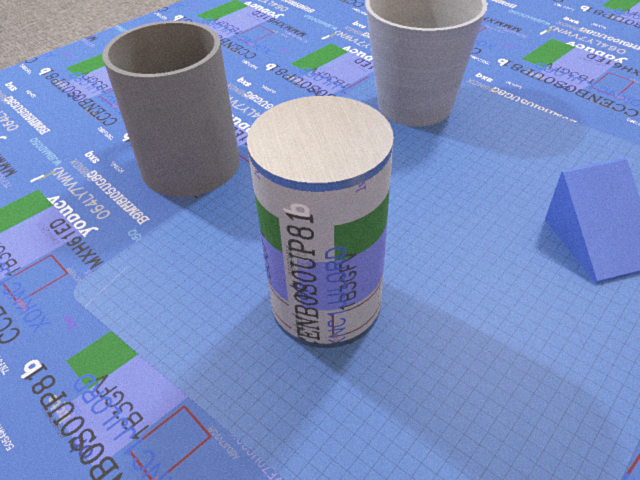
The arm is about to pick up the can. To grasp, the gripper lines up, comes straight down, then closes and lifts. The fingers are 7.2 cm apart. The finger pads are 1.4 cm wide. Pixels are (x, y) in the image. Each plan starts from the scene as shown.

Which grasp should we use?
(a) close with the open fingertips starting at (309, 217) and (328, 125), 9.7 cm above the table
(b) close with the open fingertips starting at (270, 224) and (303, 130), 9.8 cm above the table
(b)

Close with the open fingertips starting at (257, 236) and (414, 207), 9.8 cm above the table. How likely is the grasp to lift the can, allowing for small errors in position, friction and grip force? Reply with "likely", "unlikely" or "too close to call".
unlikely

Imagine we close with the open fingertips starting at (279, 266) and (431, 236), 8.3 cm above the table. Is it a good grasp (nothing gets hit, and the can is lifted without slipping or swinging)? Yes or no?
No

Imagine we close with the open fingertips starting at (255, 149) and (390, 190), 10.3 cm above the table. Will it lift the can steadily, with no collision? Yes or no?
Yes

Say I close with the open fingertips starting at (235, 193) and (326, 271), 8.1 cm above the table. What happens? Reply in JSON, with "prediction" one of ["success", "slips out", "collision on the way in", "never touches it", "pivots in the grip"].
{"prediction": "slips out"}

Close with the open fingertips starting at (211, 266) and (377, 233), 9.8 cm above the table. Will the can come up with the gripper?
No.

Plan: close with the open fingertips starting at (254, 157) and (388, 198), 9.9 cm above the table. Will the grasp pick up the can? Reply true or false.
true

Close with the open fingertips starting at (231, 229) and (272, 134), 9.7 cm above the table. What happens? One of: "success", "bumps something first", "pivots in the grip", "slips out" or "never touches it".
slips out

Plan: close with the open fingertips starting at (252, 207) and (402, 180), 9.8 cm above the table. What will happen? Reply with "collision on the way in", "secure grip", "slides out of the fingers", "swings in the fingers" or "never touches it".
secure grip

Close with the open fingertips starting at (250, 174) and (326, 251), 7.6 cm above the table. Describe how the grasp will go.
A finger hits the can on the way in.

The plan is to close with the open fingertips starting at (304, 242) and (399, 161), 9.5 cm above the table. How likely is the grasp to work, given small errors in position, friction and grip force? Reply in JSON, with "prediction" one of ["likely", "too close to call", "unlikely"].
{"prediction": "too close to call"}
